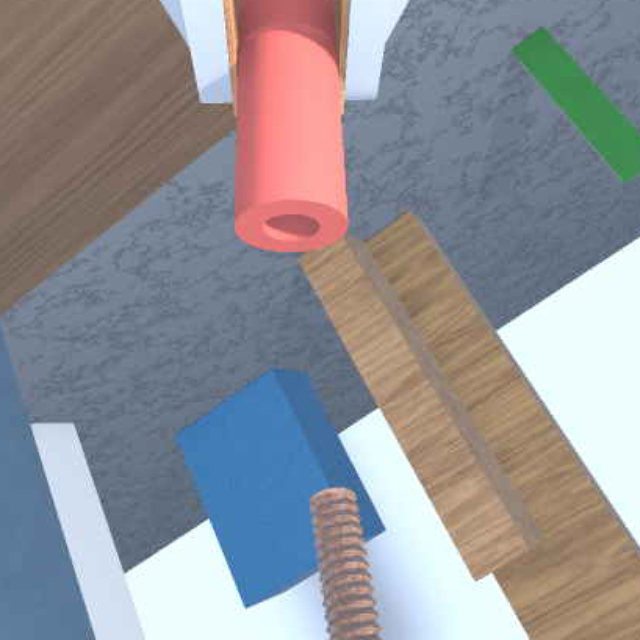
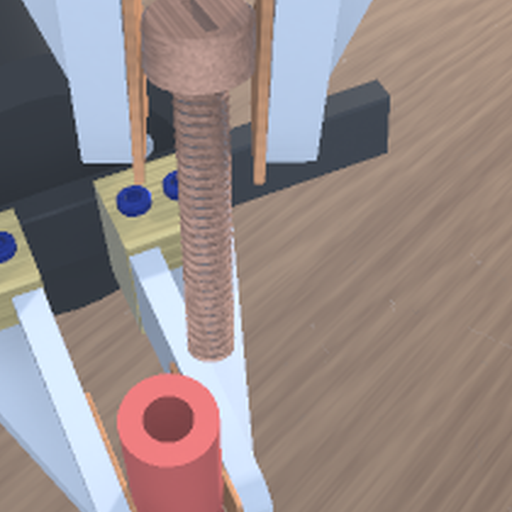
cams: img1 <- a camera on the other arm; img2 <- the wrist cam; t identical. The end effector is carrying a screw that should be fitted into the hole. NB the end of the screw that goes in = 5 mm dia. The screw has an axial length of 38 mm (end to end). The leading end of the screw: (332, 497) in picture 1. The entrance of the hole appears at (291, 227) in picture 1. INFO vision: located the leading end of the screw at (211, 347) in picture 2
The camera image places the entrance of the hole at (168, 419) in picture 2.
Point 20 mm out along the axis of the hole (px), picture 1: (295, 408)
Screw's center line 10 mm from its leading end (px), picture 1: (349, 604)
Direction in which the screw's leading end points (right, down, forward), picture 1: [-0.12, -0.67, 0.73]
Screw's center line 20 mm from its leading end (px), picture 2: (204, 188)
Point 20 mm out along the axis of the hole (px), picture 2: (158, 339)
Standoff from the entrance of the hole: 27 mm
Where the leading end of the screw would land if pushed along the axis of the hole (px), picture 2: (216, 456)
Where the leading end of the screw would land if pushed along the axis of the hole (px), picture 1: (321, 253)

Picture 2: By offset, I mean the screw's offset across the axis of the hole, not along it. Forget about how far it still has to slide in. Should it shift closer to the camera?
No

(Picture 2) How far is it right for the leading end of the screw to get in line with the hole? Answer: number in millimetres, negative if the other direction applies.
-5

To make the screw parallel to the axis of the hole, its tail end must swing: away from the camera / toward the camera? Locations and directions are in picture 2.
Toward

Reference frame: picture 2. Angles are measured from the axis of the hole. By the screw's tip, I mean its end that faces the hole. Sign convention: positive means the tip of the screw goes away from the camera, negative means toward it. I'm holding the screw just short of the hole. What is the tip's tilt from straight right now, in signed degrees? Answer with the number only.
-17

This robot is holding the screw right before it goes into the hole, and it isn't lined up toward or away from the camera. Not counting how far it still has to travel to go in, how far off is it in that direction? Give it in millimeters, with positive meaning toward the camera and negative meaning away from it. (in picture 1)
-7 mm

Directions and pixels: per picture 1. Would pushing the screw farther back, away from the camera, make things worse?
Yes

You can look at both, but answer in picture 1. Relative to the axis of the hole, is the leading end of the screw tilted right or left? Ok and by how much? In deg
6° left
